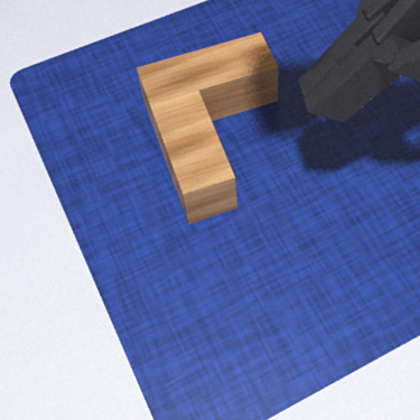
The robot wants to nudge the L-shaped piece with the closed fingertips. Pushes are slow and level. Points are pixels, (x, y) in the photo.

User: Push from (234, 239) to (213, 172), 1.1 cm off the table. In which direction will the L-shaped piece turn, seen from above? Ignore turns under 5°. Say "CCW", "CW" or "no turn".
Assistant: no turn
